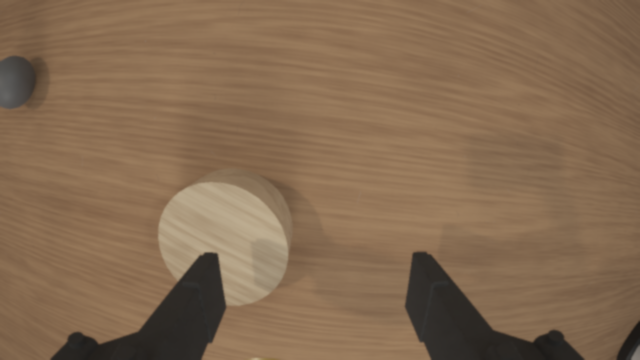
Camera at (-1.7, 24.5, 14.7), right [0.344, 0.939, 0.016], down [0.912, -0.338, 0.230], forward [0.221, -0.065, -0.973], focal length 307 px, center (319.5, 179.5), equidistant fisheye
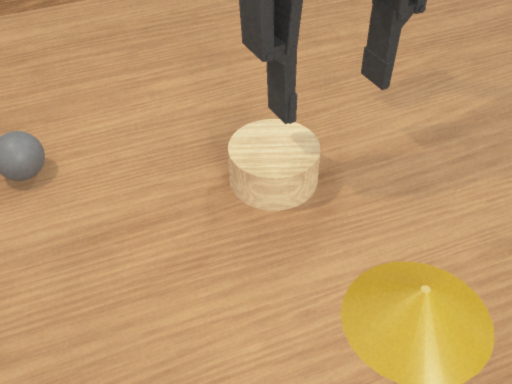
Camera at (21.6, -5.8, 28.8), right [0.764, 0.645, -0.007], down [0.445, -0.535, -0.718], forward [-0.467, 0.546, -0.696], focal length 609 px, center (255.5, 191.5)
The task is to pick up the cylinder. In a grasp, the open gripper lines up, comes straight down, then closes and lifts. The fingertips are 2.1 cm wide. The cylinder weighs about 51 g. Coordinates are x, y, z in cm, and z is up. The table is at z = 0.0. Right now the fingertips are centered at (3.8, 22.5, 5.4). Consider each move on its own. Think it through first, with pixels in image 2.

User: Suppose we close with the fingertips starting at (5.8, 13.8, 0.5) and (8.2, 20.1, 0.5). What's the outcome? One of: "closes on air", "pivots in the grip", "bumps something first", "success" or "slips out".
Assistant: Open fingertips: (268, 237) and (356, 199)
Their height above the table: 0.5 cm
Way in: clear.
Between the pads: nothing. They close 0.8 cm to the side of it.
Answer: closes on air

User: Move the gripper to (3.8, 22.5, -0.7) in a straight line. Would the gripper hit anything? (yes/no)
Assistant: Path of the gripper's tip: (329, 96) to (323, 166)
Height above the table: 5.4 cm to -0.7 cm
After 2.5 cm, a finger hits the cylinder at (270, 135).
Answer: yes

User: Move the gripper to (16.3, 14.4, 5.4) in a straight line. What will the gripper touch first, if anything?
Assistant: Path of the gripper's tip: (329, 96) to (443, 266)
Height above the table: 5.4 cm to 5.4 cm
Nothing is in the way.
Answer: Nothing

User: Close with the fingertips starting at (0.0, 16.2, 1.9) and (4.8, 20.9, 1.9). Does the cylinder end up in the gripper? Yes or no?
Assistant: Open fingertips: (224, 160) and (323, 155)
Their height above the table: 1.9 cm
Way in: clear.
The fingers overlap it by 1.0 cm from their tips.
Width at the pads: 6.0 cm
Once gripped, the pads press on it head-on.
Weight: about 51 g
Center of mass: (273, 163), 0.0 cm horizontally from the middle of where it's gripped
The pads can hold that.
Answer: Yes

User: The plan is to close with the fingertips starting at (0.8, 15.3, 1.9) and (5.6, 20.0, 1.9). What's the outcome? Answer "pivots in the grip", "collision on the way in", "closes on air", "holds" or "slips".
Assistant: Open fingertips: (224, 173) and (325, 168)
Their height above the table: 1.9 cm
Way in: clear.
The fingers overlap it by 1.0 cm from their tips.
Width at the pads: 6.0 cm
Once gripped, the pads press on it head-on.
Weight: about 51 g
Center of mass: (273, 163), 1.2 cm horizontally from the middle of where it's gripped
The pads can hold that.
Answer: holds

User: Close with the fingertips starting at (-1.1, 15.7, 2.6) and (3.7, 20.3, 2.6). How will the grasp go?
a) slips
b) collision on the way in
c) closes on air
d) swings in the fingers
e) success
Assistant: Open fingertips: (206, 150) and (306, 145)
Their height above the table: 2.6 cm
Way in: a finger hits the cylinder at (316, 153).
Answer: b

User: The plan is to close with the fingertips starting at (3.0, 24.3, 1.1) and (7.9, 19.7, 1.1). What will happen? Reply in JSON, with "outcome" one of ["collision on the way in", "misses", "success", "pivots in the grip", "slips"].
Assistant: Open fingertips: (330, 130) and (351, 194)
Their height above the table: 1.1 cm
Way in: clear.
Between the pads: nothing. They close 0.5 cm to the side of it.
Answer: {"outcome": "misses"}

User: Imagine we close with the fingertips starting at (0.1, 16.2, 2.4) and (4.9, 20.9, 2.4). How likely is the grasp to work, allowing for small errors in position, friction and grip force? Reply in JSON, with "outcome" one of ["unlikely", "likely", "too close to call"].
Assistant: Open fingertips: (225, 155) and (325, 150)
Their height above the table: 2.4 cm
Way in: clear.
The fingers overlap it by 0.5 cm from their tips.
Width at the pads: 6.0 cm
Once gripped, the pads press on it head-on.
Weight: about 51 g
Center of mass: (273, 163), 0.1 cm horizontally from the middle of where it's gripped
The pads can hold that.
Answer: {"outcome": "likely"}
